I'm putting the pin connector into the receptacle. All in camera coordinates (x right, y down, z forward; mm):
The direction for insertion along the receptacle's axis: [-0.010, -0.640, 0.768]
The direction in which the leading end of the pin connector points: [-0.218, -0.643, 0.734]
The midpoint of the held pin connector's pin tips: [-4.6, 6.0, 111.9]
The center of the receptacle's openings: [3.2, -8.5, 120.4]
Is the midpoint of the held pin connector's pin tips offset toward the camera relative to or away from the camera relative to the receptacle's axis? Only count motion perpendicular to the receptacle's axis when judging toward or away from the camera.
Away
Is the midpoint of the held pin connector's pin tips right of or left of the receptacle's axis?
Left
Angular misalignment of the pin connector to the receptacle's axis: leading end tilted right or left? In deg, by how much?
Left, 12°
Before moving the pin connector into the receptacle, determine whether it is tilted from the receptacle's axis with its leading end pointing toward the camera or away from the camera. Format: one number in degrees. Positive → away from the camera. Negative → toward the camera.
-1
